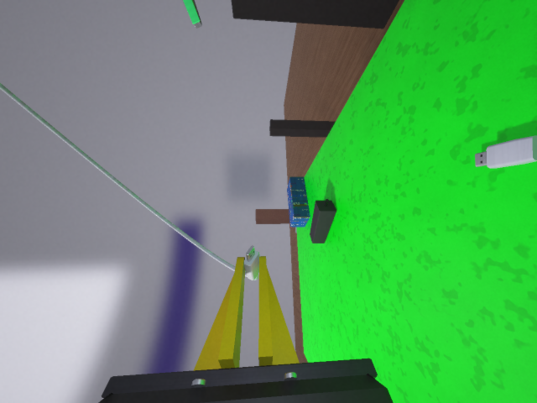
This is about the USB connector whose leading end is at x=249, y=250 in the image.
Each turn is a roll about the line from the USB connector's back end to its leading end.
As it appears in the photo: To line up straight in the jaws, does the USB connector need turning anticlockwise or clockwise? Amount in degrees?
29 degrees anticlockwise

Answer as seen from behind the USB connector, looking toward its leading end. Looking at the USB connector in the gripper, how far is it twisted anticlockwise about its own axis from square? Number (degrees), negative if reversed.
29

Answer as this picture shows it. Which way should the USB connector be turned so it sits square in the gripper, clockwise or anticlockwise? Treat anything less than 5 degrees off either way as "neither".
Anticlockwise

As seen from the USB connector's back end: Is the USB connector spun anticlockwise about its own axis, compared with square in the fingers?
Yes
